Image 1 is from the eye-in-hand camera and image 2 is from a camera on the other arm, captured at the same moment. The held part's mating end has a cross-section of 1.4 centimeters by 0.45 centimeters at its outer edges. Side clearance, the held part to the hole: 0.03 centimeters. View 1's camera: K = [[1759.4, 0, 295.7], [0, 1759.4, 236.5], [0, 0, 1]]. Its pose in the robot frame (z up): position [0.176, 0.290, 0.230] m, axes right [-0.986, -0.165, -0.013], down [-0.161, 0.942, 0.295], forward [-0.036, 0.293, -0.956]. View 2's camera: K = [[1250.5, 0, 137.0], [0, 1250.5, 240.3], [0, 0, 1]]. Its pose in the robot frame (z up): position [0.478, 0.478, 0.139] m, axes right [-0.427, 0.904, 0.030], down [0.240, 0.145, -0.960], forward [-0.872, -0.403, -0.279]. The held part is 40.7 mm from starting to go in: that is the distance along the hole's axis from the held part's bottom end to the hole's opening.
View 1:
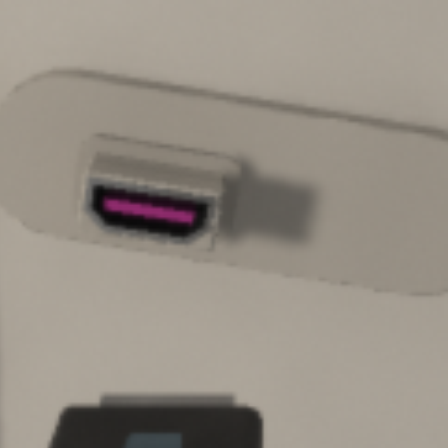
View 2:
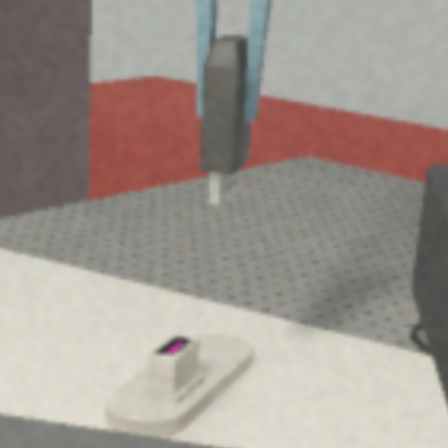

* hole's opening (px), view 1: (148, 212)
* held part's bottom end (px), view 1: (169, 413)
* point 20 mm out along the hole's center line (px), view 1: (132, 261)
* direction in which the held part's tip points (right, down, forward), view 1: [0.01, -0.29, 0.96]
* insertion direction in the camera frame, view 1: [0.01, -0.29, 0.96]
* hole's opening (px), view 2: (174, 346)
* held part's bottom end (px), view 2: (222, 198)
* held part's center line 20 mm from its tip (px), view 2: (226, 123)
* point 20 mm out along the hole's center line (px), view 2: (177, 275)
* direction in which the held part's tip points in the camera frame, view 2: [-0.03, 0.96, 0.28]
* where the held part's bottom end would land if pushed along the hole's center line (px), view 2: (215, 343)
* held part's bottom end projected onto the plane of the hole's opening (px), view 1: (195, 288)
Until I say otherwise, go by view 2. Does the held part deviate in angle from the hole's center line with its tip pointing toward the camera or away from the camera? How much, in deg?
0°
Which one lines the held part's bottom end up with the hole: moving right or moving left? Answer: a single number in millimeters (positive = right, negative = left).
-11.1
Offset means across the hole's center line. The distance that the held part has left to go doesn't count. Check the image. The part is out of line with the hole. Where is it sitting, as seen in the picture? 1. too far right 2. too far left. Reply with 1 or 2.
1
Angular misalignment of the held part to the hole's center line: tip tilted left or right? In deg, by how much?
0°
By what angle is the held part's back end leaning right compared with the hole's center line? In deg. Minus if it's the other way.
0
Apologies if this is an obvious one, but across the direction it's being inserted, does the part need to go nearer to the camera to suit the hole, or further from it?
nearer
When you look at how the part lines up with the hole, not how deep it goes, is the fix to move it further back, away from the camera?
No
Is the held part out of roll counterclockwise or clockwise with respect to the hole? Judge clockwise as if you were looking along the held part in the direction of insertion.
counterclockwise
